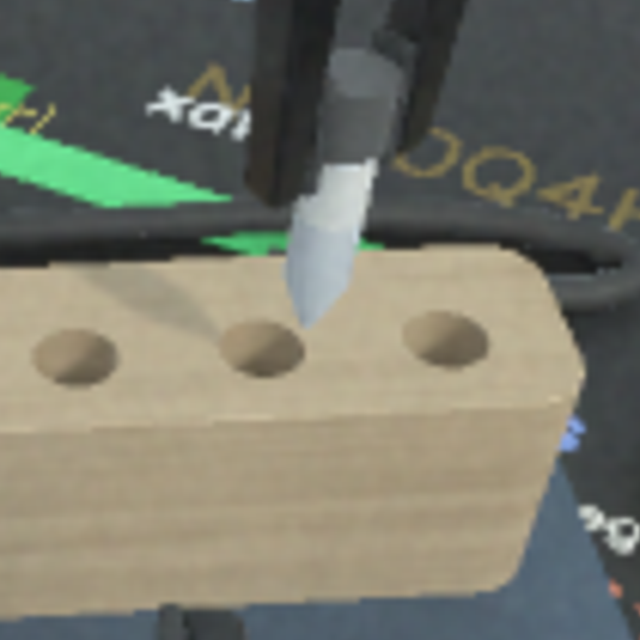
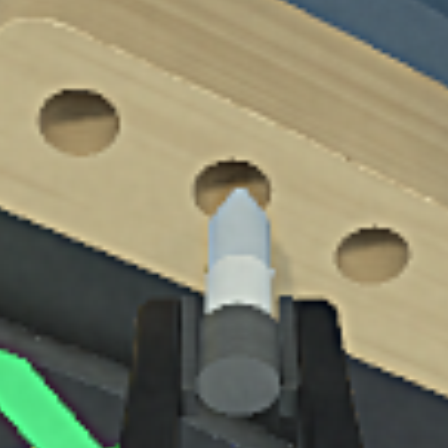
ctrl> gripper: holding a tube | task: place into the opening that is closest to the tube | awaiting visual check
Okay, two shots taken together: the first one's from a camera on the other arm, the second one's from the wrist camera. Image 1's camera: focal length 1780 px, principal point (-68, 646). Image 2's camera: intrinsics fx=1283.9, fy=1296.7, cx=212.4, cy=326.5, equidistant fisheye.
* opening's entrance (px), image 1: (261, 348)
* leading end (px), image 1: (307, 322)
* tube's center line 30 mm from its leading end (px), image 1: (346, 125)
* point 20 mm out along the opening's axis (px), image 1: (280, 230)
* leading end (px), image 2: (240, 193)
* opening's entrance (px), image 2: (232, 191)
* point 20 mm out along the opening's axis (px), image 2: (232, 281)
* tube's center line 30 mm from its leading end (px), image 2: (238, 344)
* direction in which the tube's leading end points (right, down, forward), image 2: [0.02, -0.70, 0.71]
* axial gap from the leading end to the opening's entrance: 10.9 mm
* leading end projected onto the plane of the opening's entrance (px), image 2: (239, 147)
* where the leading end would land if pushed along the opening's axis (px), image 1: (295, 384)
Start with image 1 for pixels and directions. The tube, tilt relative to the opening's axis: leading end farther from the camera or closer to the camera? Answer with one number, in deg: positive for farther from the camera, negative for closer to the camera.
-1
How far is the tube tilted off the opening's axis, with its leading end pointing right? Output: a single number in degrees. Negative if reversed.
-1
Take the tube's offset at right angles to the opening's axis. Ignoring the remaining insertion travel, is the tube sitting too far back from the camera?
No.
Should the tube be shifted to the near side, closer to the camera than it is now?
No
